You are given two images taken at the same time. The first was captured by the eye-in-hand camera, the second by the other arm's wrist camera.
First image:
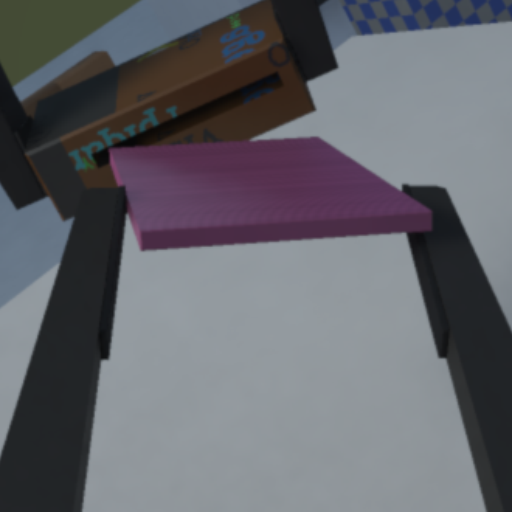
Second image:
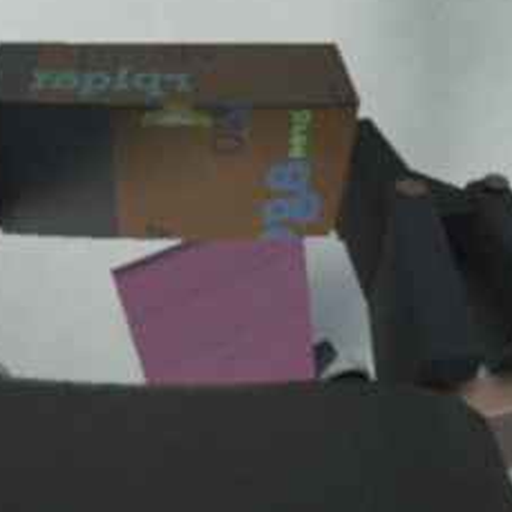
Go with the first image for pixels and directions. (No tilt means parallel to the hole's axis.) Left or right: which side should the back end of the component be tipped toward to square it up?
Left
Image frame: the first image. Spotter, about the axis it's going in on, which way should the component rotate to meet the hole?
Counterclockwise
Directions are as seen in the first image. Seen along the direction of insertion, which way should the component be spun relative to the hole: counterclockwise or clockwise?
It should be spun counterclockwise.
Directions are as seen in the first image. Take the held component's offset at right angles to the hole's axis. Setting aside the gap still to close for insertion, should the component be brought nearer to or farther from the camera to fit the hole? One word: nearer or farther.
nearer
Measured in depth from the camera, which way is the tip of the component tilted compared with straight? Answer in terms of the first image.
Away from the camera
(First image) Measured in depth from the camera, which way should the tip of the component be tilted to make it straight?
Toward the camera
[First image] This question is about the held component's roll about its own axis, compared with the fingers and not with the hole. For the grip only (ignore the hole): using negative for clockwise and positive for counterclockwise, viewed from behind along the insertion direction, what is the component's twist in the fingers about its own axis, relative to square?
1.5°
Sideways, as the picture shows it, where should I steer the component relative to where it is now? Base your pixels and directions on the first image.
Further left
